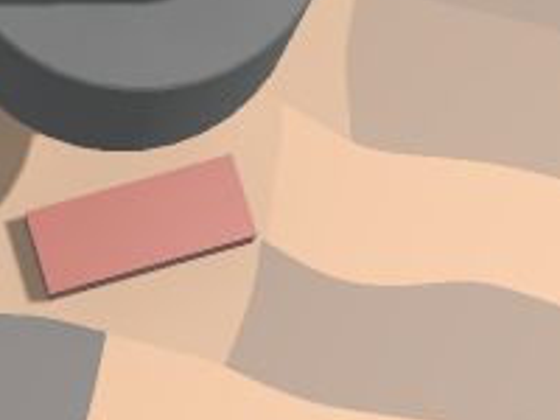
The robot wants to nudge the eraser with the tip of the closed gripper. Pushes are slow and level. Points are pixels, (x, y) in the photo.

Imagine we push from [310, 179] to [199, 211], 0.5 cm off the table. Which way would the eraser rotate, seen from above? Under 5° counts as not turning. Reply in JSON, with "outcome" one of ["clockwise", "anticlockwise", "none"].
{"outcome": "none"}
